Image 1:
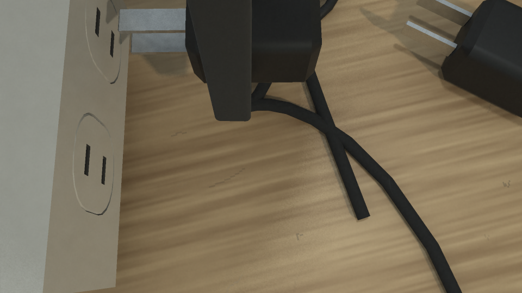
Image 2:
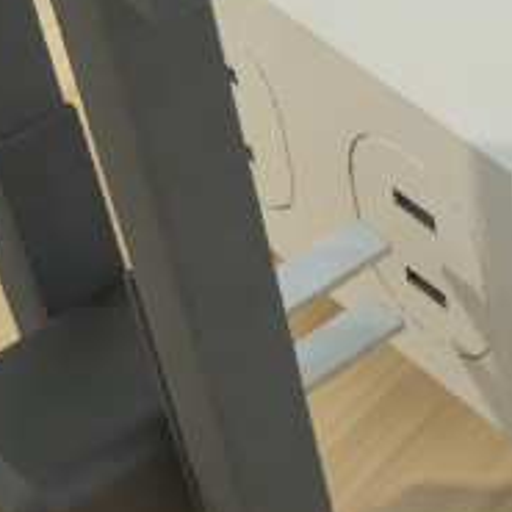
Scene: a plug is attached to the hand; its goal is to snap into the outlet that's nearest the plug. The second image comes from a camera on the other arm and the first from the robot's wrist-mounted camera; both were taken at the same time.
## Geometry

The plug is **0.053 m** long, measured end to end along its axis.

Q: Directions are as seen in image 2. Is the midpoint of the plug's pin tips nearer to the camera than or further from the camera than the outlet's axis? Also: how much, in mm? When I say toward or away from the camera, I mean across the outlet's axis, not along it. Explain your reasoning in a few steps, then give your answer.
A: Image 2: tip at (383, 272), outlet at (420, 249)
Image 1: tip at (125, 33), outlet at (105, 33)
Let g be the gap along the axis, d the offset away from image 2's camera, and s the offset downward in image 2
s ≈ -0.1 mm
In image 2 it looks 5.1 mm out along the axis: 0.91 g + 0.4 d = 5.1
In image 1 it looks -0.1 mm across the axis (down is positive): 0.93 d - 0.36 s = -0.1
Solving: g = 5.7 mm, d = -0.1 mm
=> nearer, 0.1 mm
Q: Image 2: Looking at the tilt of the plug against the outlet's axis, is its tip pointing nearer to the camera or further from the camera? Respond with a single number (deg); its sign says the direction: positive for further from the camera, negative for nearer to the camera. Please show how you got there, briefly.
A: If it were straight, the plug would be seen about 67° from end-on
It's seen about 67° from end-on
Its tail end leans 67 - 67 = 0°
=> 0
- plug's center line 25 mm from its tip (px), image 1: (215, 31)
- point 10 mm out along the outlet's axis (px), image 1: (141, 33)
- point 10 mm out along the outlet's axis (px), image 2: (353, 293)
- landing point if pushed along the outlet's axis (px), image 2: (420, 248)
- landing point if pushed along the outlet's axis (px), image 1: (105, 33)
